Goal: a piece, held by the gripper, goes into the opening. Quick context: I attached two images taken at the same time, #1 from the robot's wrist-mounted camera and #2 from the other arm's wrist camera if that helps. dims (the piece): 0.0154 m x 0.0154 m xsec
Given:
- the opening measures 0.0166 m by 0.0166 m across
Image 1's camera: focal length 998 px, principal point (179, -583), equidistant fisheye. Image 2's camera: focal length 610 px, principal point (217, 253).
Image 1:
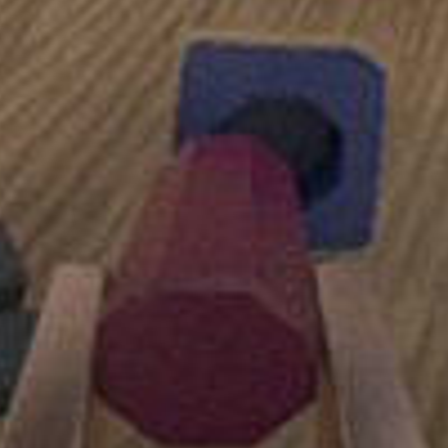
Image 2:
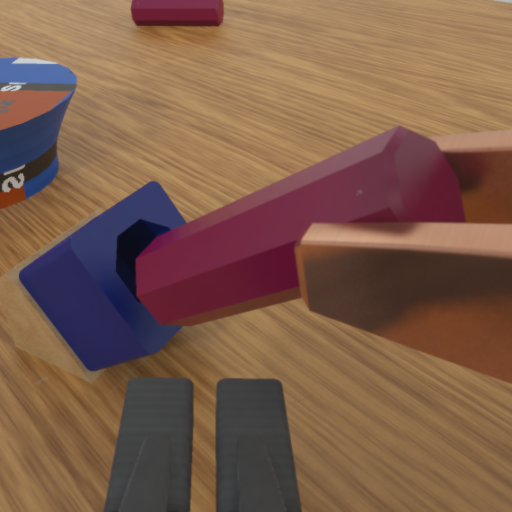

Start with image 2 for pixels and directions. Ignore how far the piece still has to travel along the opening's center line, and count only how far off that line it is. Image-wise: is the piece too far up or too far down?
Too far down
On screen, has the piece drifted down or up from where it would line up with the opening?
Down
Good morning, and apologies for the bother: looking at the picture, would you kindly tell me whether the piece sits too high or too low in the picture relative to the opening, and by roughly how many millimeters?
Too low, by 5 mm
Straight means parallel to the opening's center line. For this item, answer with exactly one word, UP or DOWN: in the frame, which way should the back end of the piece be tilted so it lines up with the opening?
UP
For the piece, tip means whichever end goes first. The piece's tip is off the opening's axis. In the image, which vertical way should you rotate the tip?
Down
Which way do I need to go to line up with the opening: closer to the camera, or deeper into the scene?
Deeper into the scene.
